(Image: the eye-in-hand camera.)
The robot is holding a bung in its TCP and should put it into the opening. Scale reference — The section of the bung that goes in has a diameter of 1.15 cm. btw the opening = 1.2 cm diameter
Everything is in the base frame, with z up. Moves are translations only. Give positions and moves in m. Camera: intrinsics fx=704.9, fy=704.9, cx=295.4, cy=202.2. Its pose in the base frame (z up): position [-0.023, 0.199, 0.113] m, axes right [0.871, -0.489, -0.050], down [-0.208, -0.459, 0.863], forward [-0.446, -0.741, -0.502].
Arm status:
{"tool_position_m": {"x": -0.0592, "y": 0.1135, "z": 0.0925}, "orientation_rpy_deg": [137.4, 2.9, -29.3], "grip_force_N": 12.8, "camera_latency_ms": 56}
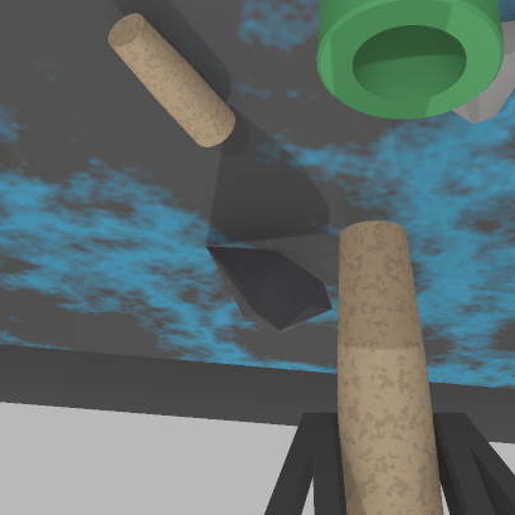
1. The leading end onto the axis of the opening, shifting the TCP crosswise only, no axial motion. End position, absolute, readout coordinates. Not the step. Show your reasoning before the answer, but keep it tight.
Now at {"x": -0.0592, "y": 0.1135, "z": 0.0925}
Move by {"x": 0.0161, "y": 0.0268, "z": 0.0000}
x: -0.0592 + 0.0161 = -0.0431
y: 0.1135 + 0.0268 = 0.1403
z: 0.0925 + 0.0000 = 0.0925
=> {"x": -0.0431, "y": 0.1403, "z": 0.0925}
